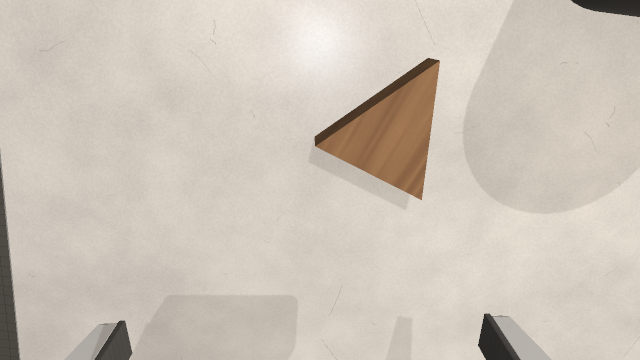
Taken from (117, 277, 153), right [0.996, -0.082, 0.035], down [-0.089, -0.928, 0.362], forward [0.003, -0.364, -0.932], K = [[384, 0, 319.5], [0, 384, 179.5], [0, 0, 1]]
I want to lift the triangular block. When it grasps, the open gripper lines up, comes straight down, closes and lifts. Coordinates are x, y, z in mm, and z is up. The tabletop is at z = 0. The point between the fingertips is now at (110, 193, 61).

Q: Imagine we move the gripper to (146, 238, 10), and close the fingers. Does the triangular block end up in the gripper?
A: Yes.

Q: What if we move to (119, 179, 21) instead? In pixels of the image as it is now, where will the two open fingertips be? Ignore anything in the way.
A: (201, 287) and (458, 283)
